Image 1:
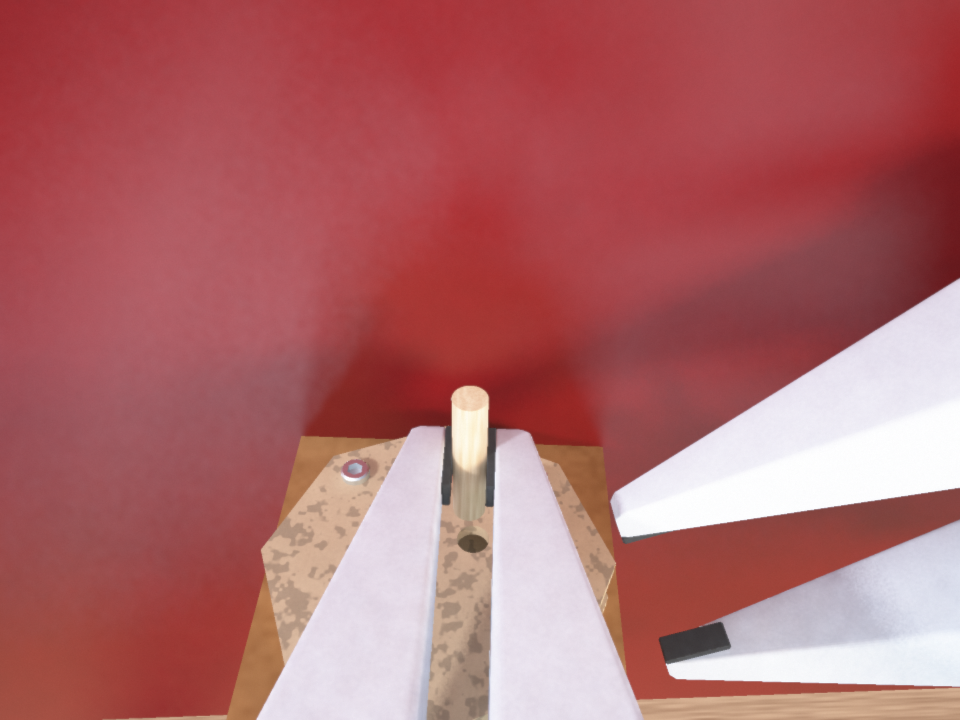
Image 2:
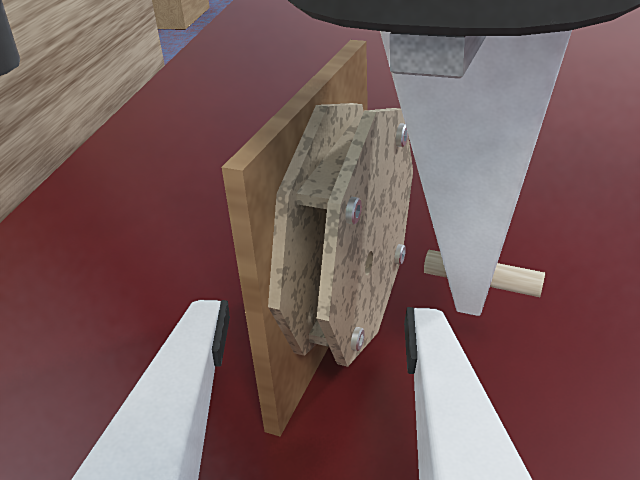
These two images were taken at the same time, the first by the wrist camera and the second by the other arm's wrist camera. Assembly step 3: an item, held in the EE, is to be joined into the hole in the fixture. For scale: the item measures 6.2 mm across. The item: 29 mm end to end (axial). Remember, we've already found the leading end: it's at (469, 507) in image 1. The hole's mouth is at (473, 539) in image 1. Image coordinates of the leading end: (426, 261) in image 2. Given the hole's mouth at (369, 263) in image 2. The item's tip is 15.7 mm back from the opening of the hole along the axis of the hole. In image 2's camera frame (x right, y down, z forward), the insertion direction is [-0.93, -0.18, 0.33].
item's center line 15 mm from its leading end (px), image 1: (469, 455)
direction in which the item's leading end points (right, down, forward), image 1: [-0.01, 0.75, 0.66]
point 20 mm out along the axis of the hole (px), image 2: (441, 277)
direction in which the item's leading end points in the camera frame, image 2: [-0.93, -0.20, 0.31]
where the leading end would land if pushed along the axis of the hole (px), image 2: (369, 250)
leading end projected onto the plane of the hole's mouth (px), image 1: (468, 554)
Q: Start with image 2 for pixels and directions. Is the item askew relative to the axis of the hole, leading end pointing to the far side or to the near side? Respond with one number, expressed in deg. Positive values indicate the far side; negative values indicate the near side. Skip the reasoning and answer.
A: -1
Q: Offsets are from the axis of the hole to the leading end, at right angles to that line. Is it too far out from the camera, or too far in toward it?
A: Too far in toward the camera, 1.8 mm.
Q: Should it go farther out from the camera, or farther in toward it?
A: Farther out from the camera, 1.8 mm.
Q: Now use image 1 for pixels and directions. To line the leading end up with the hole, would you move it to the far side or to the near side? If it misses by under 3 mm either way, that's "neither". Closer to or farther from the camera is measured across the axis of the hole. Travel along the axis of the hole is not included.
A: far side
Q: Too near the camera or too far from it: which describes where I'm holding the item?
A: Too near the camera.
